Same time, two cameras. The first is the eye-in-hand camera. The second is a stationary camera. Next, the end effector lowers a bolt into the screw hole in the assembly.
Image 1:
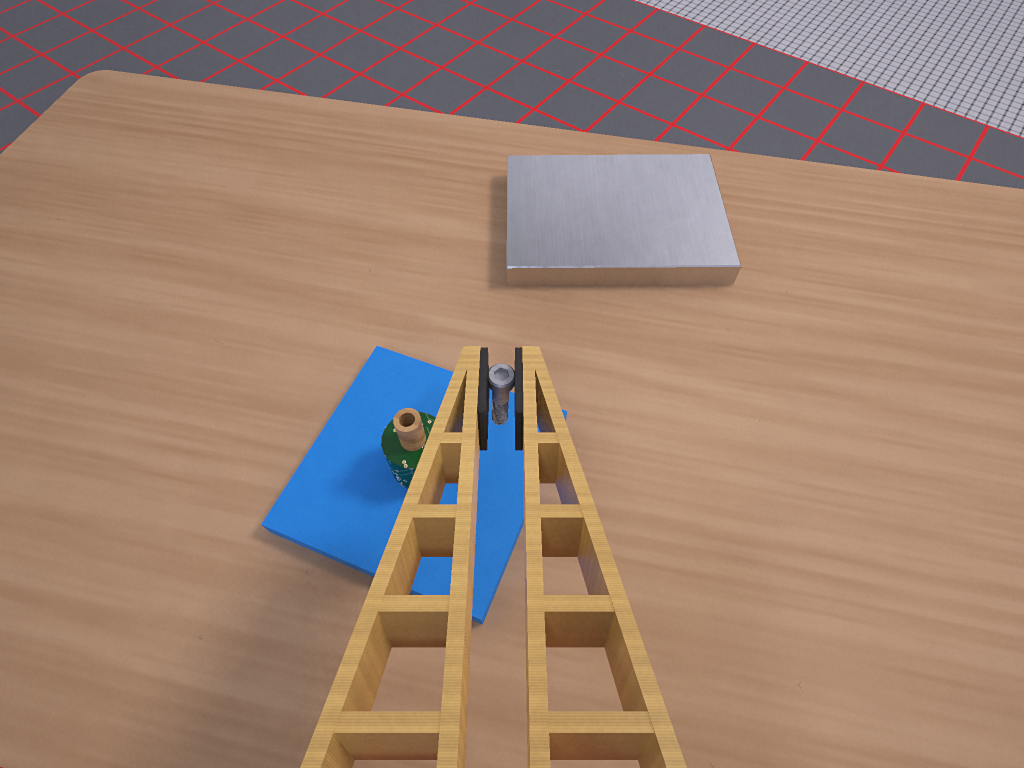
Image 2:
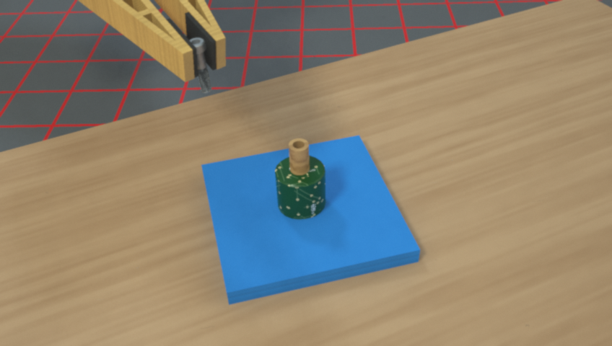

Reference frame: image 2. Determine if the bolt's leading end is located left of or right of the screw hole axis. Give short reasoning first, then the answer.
Tip at [206, 90], screw hole at [298, 144]
Gap along the axis ≈ 30.4 mm
Pushed straight in, it lands at [217, 152]
Its miss has a component of 82.0 px left
Scale that way ≈ 2.47 px/mm
Offset = 82.0 / 2.47 = 33.2 mm
Final answer: left

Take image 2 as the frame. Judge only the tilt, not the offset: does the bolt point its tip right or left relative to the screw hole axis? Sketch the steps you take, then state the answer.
Tip at [206, 90]
20 mm back along its center line: [195, 42]
If it were straight, that would be at [198, 42]
The difference has a component of 2.6 px left
At about 2.89 px/mm, that's 2.6 / 2.89 = 0.9 mm
Its back end leans asin(0.9 / 20) = 3° that way, so its tip points right
Final answer: right

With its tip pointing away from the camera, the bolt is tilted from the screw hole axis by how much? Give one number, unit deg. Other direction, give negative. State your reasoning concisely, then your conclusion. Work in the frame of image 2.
Tip at [206, 90]
20 mm back along its center line: [195, 42]
If it were straight, that would be at [198, 42]
The difference has a component of 0.1 px toward the camera
At about 1.42 px/mm, that's 0.1 / 1.42 = 0.1 mm
Its back end leans asin(0.1 / 20) = 0° that way
Final answer: 0
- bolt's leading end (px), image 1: [499, 418]
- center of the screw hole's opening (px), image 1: [406, 419]
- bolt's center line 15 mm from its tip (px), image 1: [500, 386]
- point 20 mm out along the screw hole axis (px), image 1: [395, 384]
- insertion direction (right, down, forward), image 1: [0.01, 0.53, 0.85]
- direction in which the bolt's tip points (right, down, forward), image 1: [-0.04, 0.52, 0.86]
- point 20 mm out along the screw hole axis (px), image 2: [296, 104]
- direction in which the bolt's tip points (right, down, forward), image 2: [0.08, 0.74, 0.67]
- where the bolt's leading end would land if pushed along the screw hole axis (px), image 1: [502, 469]

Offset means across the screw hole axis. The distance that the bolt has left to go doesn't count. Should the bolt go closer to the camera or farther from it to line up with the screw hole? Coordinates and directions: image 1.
Farther

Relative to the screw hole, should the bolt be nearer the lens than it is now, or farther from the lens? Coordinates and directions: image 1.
Farther
